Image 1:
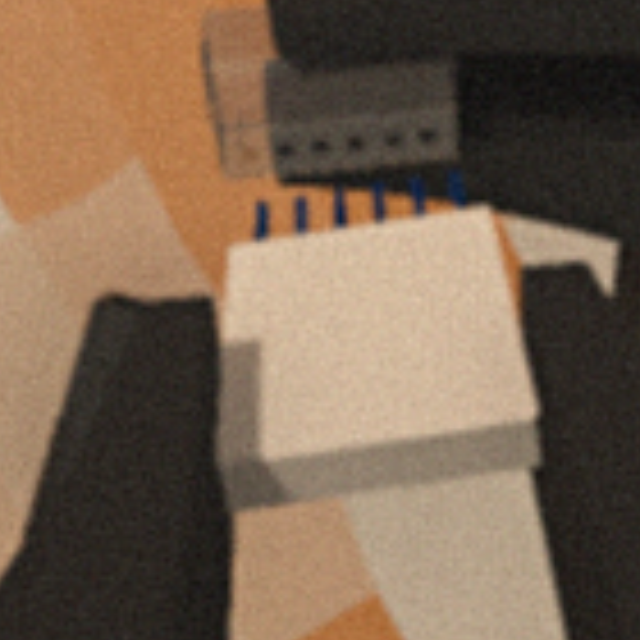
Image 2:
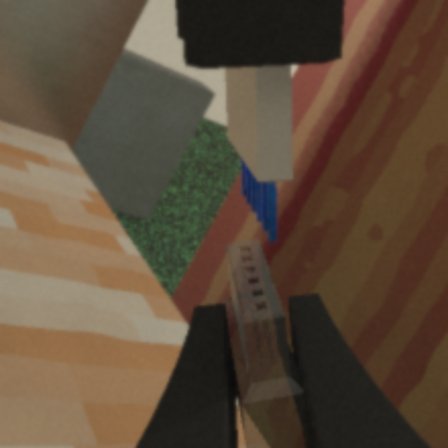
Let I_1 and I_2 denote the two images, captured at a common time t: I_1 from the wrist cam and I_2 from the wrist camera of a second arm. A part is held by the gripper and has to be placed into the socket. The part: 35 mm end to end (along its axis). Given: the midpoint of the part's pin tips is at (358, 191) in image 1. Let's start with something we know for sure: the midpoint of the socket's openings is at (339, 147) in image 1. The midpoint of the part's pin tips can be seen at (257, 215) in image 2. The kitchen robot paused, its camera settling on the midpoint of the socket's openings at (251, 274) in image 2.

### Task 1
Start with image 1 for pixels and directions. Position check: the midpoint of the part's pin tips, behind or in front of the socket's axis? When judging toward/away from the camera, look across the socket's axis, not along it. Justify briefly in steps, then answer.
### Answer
Image 1: tip at (358, 191), socket at (339, 147)
Image 2: tip at (257, 215), socket at (251, 274)
Let g be the gap along the axis, d the offset away from image 1's camera, and s the offset to the right in image 1
s ≈ 1.3 mm
In image 1 it looks 4.1 mm out along the axis: 0.56 g + 0.83 d - 0.01 s = 4.1
In image 2 it looks 8.1 mm out along the axis: 0.87 g - 0.06 d - 0.48 s = 8.1
Solving: g = 9.9 mm, d = -1.7 mm
Answer: in front
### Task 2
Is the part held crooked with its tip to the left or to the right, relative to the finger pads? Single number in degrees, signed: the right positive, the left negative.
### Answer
0
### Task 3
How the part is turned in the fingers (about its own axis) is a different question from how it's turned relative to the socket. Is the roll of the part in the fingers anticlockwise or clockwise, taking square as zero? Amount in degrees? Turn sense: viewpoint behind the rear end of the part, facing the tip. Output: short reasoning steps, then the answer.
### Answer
Across its tip, its midline runs from (256, 207) to (459, 176)
Square in the fingers, that would run from (255, 200) to (460, 182)
So it's rolled about 4° anticlockwise
Answer: anticlockwise, 4 deg
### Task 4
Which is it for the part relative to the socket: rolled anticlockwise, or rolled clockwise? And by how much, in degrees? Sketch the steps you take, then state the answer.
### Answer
Across its tip, its midline runs from (256, 207) to (459, 176)
Matched to the socket, that would run from (255, 200) to (460, 182)
So it's rolled about 4° anticlockwise
Answer: anticlockwise, 4 deg
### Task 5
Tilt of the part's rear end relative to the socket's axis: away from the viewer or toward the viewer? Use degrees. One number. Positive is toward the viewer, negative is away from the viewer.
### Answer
5
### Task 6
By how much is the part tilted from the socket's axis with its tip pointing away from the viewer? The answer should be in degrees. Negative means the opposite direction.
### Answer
5
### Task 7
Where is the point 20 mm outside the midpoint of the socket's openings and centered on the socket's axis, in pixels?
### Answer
(355, 281)
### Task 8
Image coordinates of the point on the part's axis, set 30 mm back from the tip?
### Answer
(377, 416)
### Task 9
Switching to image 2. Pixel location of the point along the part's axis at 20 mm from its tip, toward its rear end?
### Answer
(254, 80)
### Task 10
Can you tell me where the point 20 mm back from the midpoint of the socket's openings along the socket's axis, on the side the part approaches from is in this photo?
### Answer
(237, 148)
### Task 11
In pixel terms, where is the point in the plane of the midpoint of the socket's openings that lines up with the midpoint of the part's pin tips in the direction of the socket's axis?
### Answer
(264, 276)
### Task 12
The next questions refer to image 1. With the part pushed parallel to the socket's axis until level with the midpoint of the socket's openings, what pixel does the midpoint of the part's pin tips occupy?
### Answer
(350, 130)
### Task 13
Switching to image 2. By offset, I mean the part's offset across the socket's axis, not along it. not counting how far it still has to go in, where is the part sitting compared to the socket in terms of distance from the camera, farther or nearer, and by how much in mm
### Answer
nearer, 1.0 mm
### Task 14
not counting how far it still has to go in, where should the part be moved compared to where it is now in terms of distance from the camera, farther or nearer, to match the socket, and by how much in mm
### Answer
farther, 1.0 mm
